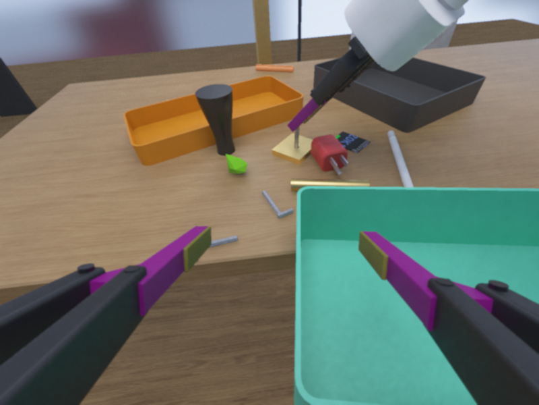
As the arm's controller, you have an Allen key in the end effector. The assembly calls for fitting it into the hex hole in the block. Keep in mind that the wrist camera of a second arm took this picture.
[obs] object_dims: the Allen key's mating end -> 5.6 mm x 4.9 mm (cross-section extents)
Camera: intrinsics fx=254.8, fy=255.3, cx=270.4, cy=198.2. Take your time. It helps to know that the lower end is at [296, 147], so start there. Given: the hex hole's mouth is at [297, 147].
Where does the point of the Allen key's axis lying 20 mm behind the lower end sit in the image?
[296, 133]
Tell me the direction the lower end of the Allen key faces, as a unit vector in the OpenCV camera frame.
[0.02, 0.75, 0.66]
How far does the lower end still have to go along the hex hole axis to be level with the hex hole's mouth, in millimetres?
0.3 mm
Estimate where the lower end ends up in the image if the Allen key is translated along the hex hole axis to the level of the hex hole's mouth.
[296, 147]
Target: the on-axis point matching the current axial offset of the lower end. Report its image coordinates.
[297, 146]
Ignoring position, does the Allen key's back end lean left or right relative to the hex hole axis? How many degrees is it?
Right, 2 degrees
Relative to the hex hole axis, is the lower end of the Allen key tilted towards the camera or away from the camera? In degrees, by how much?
Towards, 3 degrees
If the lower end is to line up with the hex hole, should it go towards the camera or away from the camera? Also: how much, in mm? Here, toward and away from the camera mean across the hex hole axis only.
Can't tell exactly from this view: probably between 4.0 mm towards and 6.0 mm away. I'd look again from closer, or from another side.
